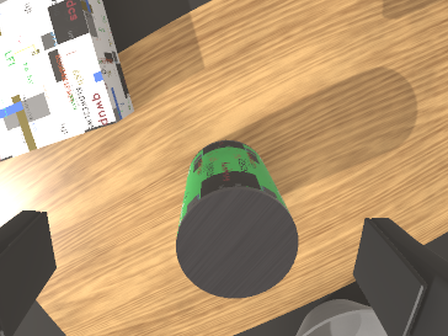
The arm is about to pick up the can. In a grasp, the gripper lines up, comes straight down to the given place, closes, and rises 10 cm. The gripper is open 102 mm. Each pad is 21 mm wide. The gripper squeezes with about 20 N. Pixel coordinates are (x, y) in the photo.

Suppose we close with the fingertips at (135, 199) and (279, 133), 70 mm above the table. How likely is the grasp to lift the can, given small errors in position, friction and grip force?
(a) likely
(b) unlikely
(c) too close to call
b
